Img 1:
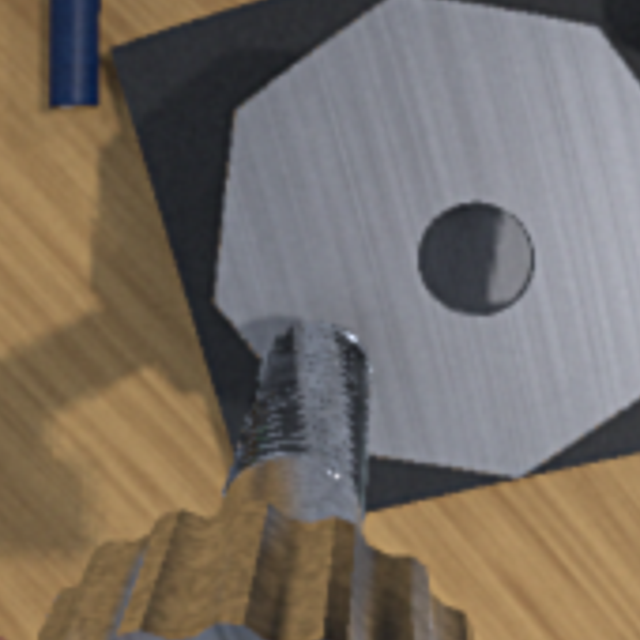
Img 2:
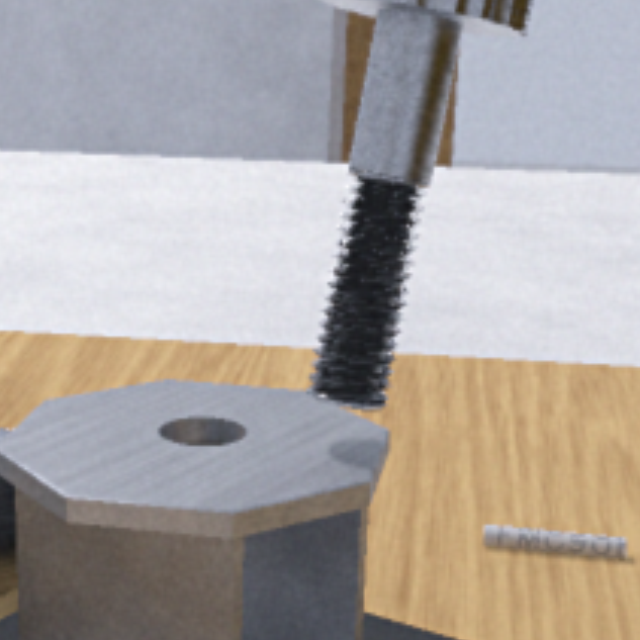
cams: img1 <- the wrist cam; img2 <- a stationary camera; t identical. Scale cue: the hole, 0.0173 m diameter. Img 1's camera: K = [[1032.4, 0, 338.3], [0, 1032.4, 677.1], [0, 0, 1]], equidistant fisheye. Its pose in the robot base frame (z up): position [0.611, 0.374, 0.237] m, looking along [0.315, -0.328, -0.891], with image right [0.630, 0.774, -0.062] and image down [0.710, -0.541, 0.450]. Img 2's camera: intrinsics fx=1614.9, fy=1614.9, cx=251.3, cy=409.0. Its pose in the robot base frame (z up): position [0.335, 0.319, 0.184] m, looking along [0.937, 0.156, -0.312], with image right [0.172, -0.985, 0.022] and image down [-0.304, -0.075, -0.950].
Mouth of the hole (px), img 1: (476, 259)
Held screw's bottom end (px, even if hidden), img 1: (317, 370)
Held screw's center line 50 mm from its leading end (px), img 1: (283, 559)
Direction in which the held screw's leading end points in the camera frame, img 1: [0.05, -0.64, 0.77]
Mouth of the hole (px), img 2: (203, 431)
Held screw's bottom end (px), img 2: (345, 401)
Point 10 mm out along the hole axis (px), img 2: (203, 381)
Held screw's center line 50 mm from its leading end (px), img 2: (397, 136)
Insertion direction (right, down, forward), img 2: [-0.02, 0.95, 0.31]
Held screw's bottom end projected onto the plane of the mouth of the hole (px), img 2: (343, 445)
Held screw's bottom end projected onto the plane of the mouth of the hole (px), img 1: (322, 360)
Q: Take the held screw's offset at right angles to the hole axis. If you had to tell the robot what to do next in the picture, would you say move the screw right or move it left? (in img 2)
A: I'd say move it left.
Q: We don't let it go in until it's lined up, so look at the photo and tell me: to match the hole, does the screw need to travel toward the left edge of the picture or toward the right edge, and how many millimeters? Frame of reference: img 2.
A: Toward the left edge, 27.0 mm
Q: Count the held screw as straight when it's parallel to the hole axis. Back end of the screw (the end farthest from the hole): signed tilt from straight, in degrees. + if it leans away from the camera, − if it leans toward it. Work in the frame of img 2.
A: 9°
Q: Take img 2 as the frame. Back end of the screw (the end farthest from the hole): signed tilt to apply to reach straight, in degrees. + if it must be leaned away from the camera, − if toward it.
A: -9°
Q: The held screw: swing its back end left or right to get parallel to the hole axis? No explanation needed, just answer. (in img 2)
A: Left
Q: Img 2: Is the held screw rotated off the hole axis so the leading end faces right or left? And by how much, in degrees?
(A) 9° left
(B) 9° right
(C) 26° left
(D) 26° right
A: A
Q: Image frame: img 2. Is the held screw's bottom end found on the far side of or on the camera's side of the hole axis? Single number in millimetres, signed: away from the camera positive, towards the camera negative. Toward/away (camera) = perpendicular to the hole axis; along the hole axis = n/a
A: -6.1
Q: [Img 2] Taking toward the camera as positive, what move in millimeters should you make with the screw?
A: -6.1 mm
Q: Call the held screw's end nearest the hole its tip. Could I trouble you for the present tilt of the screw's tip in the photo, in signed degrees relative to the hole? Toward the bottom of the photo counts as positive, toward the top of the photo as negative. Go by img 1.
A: -13°
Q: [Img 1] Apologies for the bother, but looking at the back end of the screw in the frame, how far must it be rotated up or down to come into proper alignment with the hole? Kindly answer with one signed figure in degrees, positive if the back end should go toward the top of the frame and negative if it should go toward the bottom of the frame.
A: +13°
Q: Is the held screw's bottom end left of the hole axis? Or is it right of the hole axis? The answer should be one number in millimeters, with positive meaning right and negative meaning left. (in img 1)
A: -22.7
